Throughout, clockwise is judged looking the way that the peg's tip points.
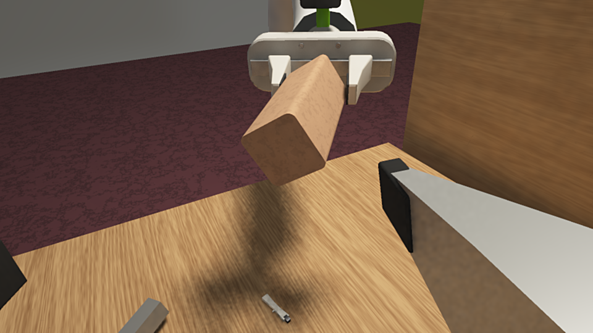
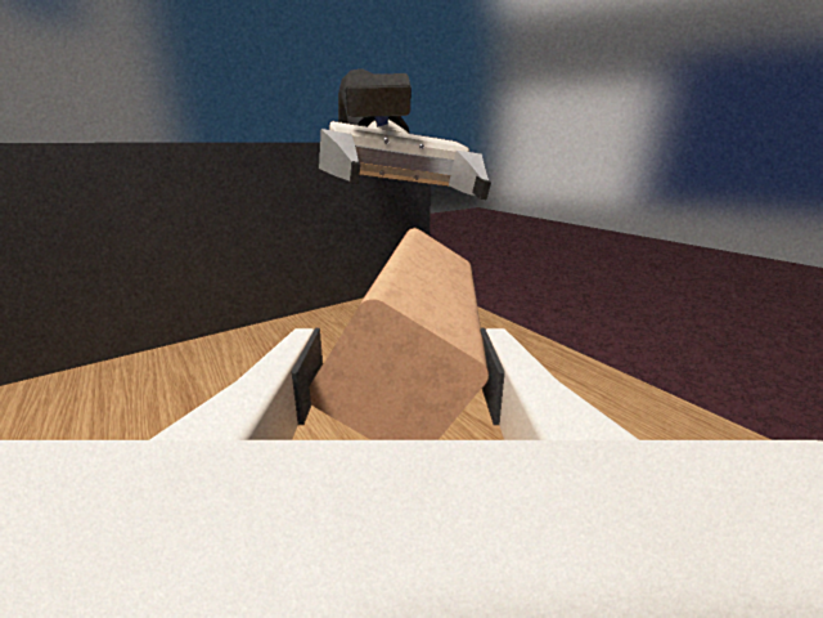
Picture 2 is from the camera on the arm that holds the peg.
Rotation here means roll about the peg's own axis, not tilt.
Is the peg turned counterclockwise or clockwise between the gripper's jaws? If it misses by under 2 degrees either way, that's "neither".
Clockwise

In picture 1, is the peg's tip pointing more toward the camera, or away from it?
Toward

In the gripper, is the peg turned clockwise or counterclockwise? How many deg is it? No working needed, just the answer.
32 degrees clockwise
